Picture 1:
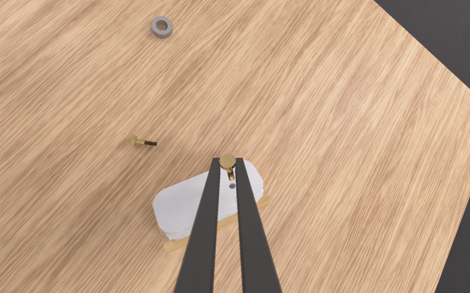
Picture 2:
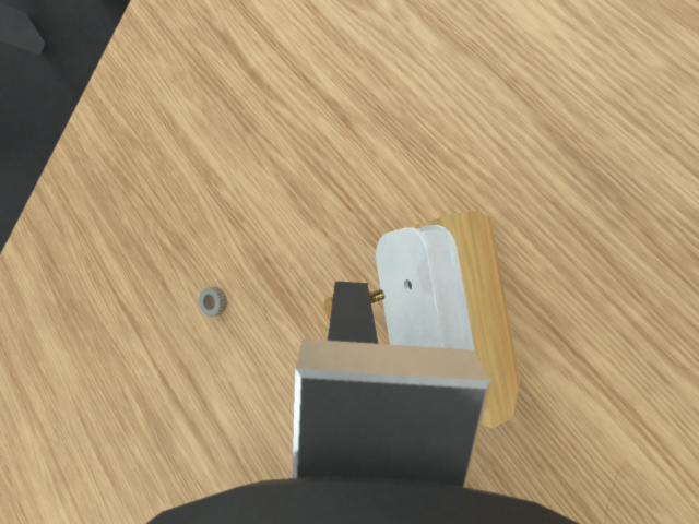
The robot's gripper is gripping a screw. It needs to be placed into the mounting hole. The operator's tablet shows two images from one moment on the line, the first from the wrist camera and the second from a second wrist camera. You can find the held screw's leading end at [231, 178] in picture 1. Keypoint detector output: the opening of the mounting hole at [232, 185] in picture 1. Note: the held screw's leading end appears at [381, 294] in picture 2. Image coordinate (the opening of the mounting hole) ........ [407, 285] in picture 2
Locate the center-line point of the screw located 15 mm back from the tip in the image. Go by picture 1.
[229, 168]
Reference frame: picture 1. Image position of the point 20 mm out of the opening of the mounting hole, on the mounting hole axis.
[232, 174]
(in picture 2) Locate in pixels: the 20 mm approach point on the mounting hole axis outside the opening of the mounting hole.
[373, 292]
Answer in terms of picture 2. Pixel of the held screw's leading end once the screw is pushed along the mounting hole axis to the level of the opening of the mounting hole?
[410, 288]
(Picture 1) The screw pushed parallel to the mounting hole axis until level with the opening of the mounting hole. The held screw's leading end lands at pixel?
[231, 187]
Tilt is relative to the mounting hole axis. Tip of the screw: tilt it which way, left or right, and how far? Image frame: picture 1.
7.2° to the left
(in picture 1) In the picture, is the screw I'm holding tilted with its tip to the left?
No
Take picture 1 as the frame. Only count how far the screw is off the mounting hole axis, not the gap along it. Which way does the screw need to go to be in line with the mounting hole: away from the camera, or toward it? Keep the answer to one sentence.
It needs to go away from the camera.
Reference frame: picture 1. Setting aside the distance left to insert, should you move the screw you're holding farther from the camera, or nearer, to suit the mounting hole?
Farther
